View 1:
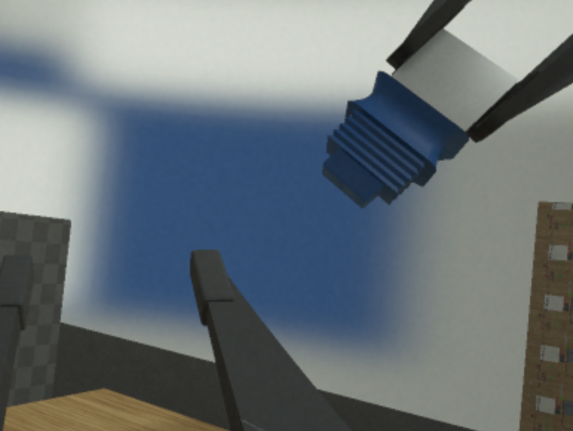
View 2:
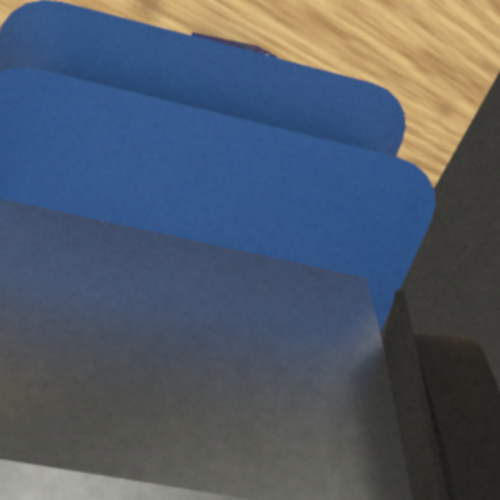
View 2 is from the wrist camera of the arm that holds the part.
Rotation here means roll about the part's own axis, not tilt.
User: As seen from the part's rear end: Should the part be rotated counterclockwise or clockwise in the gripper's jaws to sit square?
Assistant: counterclockwise
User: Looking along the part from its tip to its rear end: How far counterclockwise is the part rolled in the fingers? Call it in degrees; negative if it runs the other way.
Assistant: 10
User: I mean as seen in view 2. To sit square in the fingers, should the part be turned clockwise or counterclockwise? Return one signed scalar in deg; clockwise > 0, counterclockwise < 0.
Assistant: -10
